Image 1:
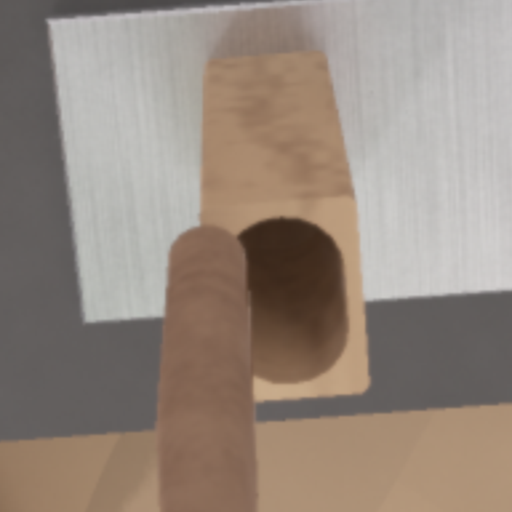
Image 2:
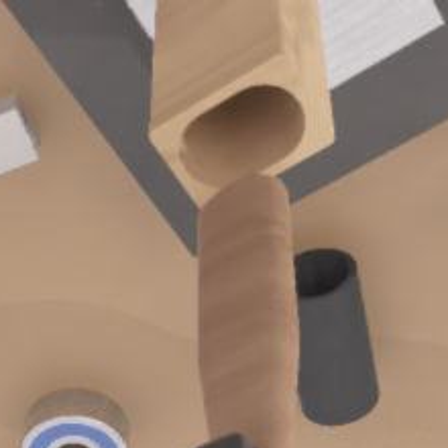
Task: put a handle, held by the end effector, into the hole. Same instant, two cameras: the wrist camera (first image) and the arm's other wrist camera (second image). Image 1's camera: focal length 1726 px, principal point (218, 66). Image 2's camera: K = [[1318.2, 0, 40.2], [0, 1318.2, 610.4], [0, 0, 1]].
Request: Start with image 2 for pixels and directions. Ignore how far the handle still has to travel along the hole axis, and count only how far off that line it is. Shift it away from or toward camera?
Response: Toward
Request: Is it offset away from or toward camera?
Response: Away
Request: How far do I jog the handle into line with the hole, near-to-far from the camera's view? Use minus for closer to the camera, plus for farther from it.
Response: -9 mm
